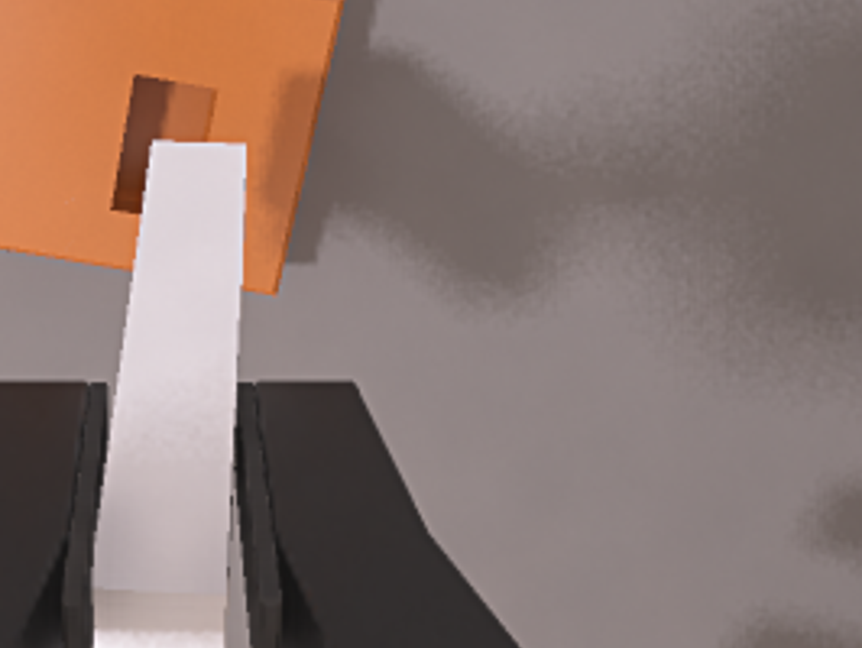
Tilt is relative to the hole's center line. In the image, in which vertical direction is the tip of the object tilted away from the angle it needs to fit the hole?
Up
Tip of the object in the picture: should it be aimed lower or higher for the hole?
lower
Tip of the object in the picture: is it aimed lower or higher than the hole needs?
higher
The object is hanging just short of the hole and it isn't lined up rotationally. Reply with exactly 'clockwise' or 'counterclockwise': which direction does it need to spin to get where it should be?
clockwise
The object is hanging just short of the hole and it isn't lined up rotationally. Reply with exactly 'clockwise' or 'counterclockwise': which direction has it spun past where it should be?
counterclockwise
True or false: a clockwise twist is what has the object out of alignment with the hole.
False
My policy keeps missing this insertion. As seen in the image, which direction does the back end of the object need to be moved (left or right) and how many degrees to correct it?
Right, 4 degrees
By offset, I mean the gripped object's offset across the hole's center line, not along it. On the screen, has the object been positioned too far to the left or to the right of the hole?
It has been positioned too far to the right.
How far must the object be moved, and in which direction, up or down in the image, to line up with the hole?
1.2 mm down
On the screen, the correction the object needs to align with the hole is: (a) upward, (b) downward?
(b) downward
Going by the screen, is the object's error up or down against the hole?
The error is up on the screen.
